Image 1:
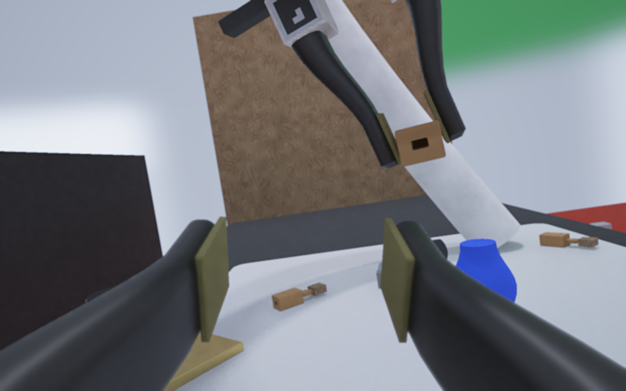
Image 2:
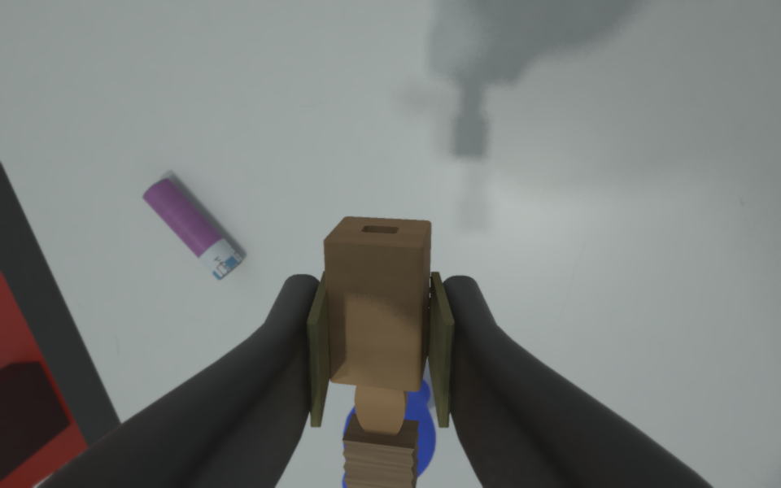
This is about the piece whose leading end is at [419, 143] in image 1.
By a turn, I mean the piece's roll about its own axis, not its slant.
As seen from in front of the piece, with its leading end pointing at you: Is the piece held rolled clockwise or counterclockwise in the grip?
Clockwise
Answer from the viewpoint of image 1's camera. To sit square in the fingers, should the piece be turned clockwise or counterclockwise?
Counterclockwise
